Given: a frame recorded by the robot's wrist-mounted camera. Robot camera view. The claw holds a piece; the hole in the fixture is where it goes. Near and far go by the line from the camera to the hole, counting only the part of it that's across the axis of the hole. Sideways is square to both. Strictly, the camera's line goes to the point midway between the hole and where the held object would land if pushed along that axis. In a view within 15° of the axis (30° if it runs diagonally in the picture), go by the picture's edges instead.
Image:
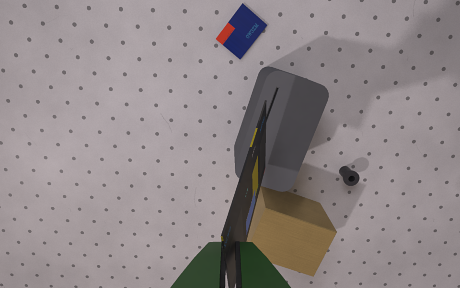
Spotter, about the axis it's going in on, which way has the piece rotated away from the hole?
Counterclockwise
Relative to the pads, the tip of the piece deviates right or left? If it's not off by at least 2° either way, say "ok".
right
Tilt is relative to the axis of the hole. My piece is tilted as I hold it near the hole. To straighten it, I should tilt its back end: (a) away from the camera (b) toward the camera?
b
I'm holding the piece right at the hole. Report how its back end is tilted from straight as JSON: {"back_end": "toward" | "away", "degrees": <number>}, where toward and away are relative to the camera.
{"back_end": "away", "degrees": 19}
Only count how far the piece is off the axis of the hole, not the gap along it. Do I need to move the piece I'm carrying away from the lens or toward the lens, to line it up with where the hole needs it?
I need to move it toward the lens.
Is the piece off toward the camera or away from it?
away
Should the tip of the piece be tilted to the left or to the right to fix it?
The tip should be tilted to the left.
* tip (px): (265, 137)
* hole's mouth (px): (263, 128)
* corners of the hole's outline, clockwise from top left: (276, 89), (278, 89), (251, 164), (249, 164)
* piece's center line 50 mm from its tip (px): (246, 202)
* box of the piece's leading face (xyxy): [264, 102, 266, 166]
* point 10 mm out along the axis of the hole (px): (265, 132)
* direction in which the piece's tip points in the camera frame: [0.26, -0.66, 0.70]
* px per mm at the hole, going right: 1.6
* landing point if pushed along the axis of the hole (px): (262, 130)
